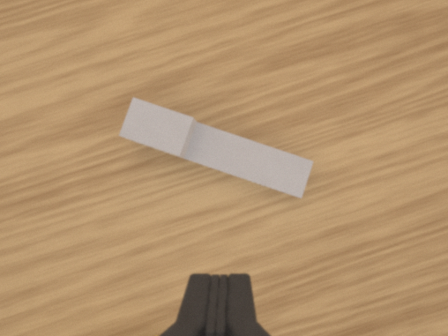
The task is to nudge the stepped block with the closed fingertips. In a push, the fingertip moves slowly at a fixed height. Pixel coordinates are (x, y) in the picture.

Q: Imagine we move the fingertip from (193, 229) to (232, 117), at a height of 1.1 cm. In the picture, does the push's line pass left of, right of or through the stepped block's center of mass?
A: Right of it

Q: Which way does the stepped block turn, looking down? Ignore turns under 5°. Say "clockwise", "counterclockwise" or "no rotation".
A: counterclockwise
